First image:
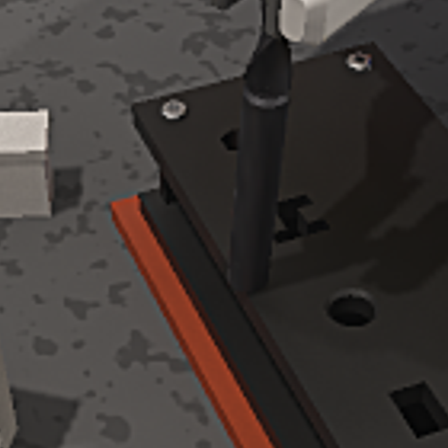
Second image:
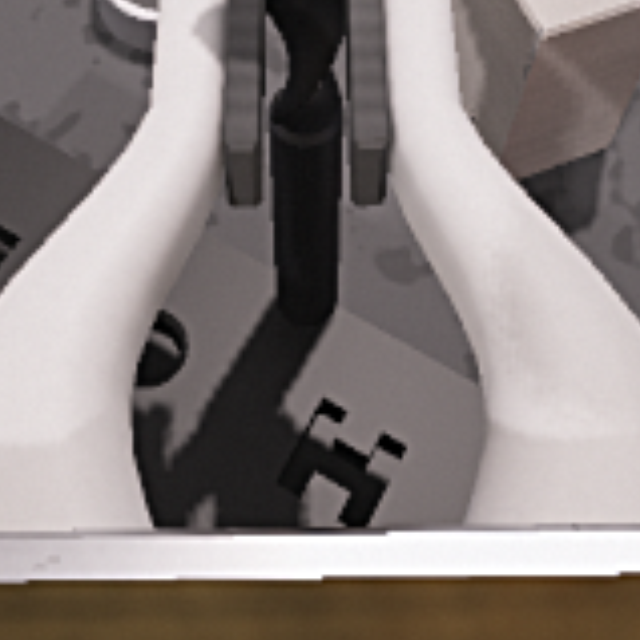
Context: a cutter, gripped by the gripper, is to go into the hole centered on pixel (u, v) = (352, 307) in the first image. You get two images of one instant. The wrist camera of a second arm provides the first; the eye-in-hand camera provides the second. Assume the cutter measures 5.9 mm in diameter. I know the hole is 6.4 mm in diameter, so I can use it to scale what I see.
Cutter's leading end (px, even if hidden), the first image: (247, 280)
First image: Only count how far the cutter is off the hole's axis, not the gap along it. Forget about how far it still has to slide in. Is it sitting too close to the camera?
No
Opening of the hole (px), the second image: (146, 347)
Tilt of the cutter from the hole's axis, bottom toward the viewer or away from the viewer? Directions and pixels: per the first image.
Away
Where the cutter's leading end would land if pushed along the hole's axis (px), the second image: (306, 301)
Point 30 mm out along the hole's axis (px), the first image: (370, 131)
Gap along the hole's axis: 0 mm
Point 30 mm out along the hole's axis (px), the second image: (141, 184)
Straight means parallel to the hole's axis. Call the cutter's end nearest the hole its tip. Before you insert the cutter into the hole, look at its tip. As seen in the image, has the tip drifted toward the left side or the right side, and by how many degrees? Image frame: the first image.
The left side, 4 degrees
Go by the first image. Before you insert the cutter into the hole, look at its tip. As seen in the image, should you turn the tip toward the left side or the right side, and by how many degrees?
The right side, 4 degrees
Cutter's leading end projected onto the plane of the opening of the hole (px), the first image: (247, 281)
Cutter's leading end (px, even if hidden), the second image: (307, 299)
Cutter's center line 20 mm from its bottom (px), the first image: (258, 172)
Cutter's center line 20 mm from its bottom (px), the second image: (306, 195)
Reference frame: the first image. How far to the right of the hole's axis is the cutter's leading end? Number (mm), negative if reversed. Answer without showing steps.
-15
